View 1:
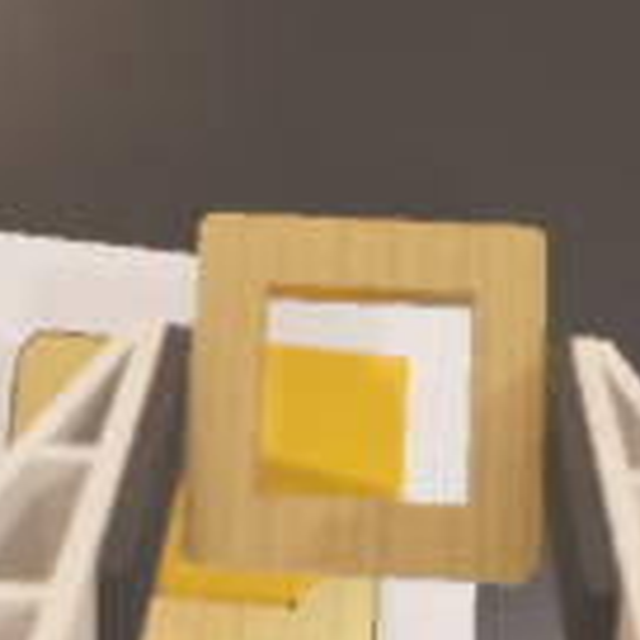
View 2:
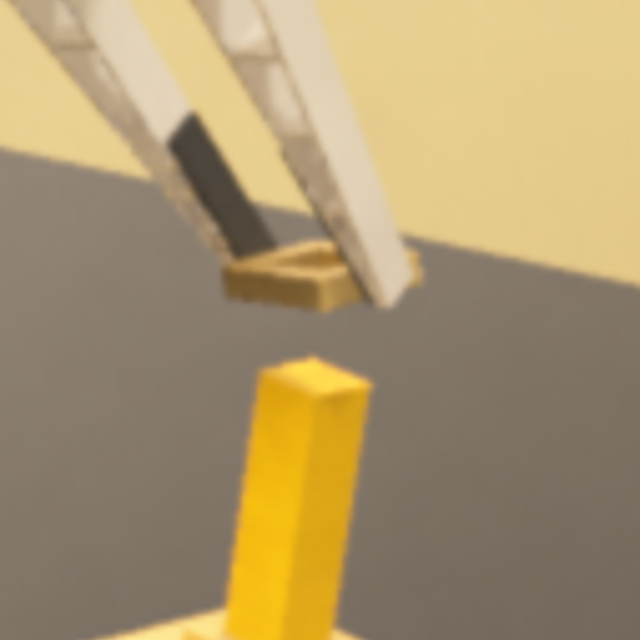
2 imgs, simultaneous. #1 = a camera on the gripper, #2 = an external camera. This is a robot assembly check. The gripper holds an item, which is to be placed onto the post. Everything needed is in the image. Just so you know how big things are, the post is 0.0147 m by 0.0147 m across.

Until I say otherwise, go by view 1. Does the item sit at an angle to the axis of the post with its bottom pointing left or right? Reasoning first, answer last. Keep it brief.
Bottom at (365, 405)
10 mm back along its center line: (366, 382)
If it were straight, that would be at (395, 375)
The difference has a component of 27.7 px left
At about 13.33 px/mm, that's 27.7 / 13.33 = 2.1 mm
Its back end leans asin(2.1 / 10) = 12° that way, so its bottom points right
So: Right
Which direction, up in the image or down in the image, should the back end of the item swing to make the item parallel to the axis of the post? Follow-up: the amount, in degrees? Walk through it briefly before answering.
Bottom at (365, 405)
10 mm back along its center line: (366, 382)
If it were straight, that would be at (395, 375)
The difference has a component of 7.5 px down in the image
At about 13.38 px/mm, that's 7.5 / 13.38 = 0.6 mm
Its back end leans asin(0.6 / 10) = 3° that way, so its bottom points up in the image
So: Up, 3 degrees
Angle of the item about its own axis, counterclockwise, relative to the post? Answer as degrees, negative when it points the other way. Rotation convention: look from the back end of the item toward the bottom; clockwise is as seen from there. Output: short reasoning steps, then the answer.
Across its bottom, its midline runs from (195, 398) to (535, 413)
Matched to the post, that would run from (196, 395) to (535, 416)
So it's rolled about 1° counterclockwise
So: 1
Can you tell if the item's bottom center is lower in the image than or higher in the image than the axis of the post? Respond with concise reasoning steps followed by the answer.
Bottom at (365, 405), post at (323, 430)
Gap along the axis ≈ 17.2 mm
Pushed straight on, it lands at (322, 449)
Its miss has a component of 19.2 px down in the image
Scale that way ≈ 11.44 px/mm
Offset = 19.2 / 11.44 = 1.7 mm
So: Lower
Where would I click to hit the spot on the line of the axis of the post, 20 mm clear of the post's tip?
(373, 376)
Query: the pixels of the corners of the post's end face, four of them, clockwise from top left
(245, 339), (409, 357), (401, 523), (233, 507)
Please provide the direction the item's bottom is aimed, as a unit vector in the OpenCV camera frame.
[0.00, 0.23, 0.97]
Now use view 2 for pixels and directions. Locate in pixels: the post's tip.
(315, 377)
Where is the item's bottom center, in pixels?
(321, 291)
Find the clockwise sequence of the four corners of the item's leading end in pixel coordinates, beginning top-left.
(220, 298), (318, 271), (423, 284), (325, 312)
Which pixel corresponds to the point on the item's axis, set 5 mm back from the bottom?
(320, 264)
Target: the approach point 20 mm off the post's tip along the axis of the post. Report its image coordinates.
(329, 275)
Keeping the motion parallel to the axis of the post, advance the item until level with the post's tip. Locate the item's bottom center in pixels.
(309, 378)
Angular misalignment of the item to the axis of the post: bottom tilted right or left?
Right
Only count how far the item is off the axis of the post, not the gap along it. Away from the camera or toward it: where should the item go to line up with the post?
Away from it
